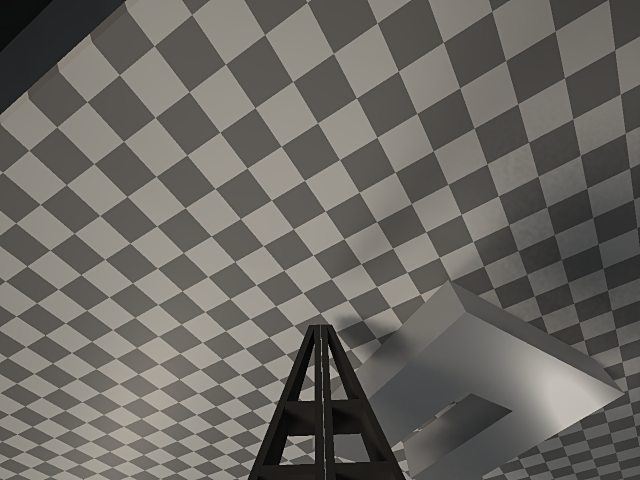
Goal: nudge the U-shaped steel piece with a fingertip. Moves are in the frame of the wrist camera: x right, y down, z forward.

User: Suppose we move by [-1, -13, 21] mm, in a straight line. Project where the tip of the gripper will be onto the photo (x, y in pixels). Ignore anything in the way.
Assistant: [319, 283]

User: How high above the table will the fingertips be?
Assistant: -14 mm

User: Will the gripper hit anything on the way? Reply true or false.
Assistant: true
